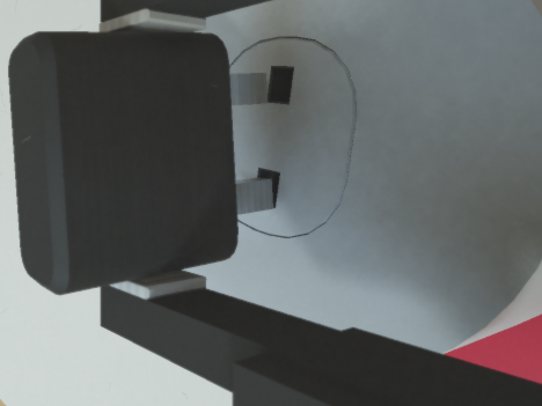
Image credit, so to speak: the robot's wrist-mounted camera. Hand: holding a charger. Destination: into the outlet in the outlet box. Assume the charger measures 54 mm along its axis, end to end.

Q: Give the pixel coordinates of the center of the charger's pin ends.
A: (263, 140)
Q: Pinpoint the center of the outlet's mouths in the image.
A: (273, 136)
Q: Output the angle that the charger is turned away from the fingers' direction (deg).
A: 96°
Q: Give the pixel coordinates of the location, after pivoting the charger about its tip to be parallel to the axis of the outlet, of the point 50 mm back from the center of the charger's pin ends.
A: (62, 140)
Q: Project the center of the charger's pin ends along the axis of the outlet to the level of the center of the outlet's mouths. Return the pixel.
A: (270, 140)
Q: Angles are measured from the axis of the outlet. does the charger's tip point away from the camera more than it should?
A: no
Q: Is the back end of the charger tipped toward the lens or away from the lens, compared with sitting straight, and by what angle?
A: Away from the lens, 6°
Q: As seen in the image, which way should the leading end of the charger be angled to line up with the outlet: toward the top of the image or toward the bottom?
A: bottom
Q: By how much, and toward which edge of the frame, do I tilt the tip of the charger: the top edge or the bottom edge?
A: 4° toward the bottom edge
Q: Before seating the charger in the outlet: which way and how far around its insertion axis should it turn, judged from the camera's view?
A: clockwise 8°
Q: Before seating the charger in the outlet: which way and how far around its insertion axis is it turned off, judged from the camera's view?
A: counterclockwise 8°
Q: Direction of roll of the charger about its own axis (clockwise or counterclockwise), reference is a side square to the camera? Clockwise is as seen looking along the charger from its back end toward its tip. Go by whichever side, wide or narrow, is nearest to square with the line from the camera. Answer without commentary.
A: clockwise
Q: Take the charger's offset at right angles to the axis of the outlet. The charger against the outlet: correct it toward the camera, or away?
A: toward the camera
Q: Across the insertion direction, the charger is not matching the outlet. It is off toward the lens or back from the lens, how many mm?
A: Back from the lens, 0.6 mm.
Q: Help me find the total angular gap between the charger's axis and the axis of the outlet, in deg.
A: 7°
